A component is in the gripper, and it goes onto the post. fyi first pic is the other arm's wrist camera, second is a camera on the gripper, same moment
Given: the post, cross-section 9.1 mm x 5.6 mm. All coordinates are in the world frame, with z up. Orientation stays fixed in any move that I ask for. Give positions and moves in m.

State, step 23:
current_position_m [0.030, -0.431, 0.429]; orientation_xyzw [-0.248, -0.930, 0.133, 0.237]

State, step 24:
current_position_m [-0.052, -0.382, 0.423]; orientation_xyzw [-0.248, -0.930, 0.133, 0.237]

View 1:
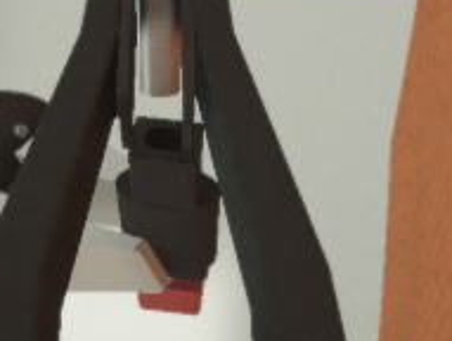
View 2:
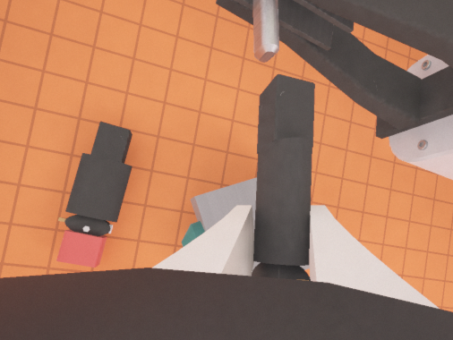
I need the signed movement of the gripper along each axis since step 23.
[-0.082, 0.049, -0.006]
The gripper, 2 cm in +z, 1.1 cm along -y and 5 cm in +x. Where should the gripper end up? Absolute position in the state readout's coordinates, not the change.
[-0.002, -0.393, 0.443]
